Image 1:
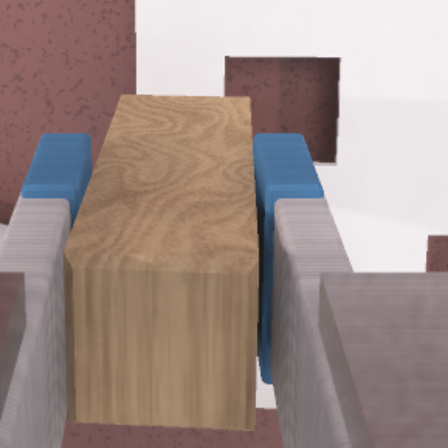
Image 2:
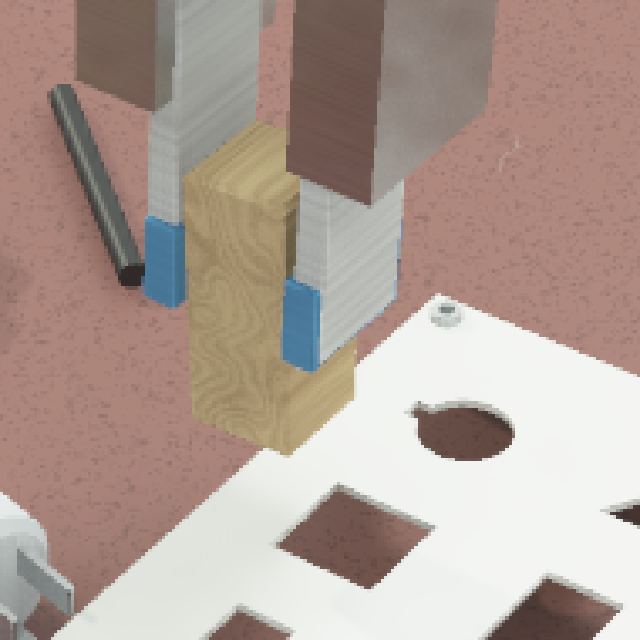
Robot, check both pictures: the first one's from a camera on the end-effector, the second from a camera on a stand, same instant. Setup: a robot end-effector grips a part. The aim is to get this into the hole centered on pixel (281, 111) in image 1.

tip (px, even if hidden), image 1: [185, 153]
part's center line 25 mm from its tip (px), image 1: [176, 225]
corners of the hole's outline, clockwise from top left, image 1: [224, 56], [341, 57], [337, 166], [223, 164]
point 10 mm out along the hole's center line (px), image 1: [286, 131]
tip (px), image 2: [274, 412]
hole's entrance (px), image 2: [353, 535]
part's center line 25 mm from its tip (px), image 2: [272, 297]
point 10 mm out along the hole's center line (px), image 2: [355, 492]
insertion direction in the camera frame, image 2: [0.02, 0.72, 0.69]
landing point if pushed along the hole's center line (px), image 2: [272, 498]
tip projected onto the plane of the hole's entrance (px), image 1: [187, 110]
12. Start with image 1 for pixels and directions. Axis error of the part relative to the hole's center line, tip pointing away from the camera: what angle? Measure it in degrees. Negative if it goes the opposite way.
0
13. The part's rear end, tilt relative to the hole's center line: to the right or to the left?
left
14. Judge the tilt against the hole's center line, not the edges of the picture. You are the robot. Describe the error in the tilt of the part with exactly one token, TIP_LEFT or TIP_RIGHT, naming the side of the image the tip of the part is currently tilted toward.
TIP_RIGHT
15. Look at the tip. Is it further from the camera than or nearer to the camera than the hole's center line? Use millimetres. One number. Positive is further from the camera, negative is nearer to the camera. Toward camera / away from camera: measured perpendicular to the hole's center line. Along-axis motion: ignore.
-2.2
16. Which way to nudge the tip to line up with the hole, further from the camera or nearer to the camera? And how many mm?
further, 2.2 mm
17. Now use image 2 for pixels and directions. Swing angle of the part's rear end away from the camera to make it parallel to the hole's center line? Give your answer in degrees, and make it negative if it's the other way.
-1
